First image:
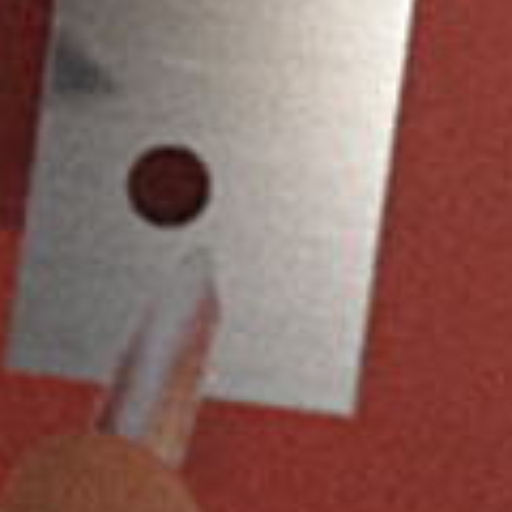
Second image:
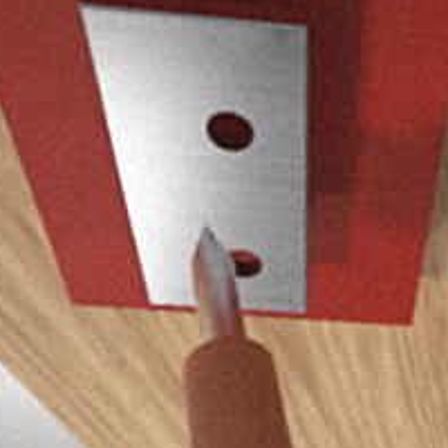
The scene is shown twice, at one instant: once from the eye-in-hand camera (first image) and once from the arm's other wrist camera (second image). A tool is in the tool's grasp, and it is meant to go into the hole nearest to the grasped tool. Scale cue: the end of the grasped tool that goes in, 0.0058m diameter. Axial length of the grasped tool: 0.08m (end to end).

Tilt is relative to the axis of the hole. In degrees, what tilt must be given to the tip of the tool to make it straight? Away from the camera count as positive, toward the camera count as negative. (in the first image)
+4°
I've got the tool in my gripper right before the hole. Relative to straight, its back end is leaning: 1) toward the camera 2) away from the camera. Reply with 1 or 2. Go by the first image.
2
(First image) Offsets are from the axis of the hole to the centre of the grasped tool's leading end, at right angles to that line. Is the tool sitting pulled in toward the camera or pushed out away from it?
Pulled in toward the camera, 2 mm.
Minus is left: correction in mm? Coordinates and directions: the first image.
-2 mm
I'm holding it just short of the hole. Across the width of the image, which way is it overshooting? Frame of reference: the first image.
To the right.
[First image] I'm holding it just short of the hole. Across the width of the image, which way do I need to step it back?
To the left.
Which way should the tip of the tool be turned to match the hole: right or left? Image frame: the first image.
Left
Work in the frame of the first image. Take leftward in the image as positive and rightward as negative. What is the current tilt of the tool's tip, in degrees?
-14°
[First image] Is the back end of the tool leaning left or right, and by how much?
Left, 14°
